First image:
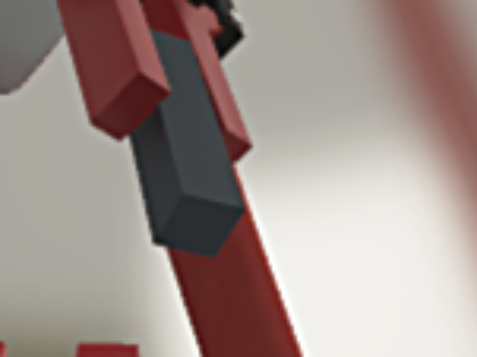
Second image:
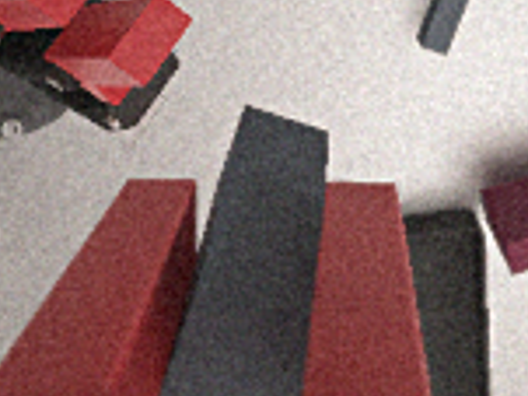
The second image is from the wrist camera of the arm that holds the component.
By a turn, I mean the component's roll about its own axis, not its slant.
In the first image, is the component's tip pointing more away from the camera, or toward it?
Toward

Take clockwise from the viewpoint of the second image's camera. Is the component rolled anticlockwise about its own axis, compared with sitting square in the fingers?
No
